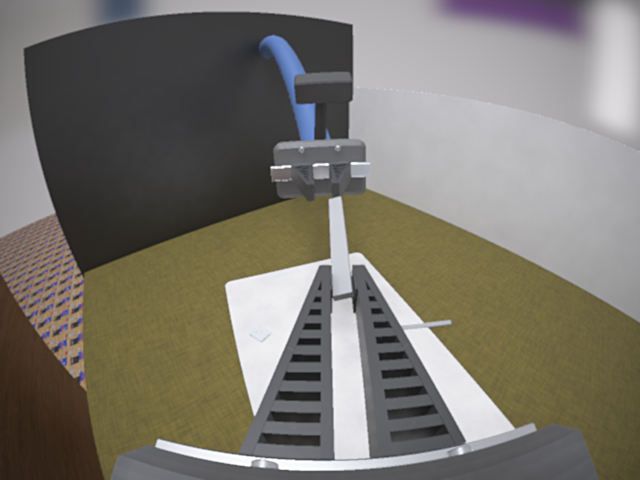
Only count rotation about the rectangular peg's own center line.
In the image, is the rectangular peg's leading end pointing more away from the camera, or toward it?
away
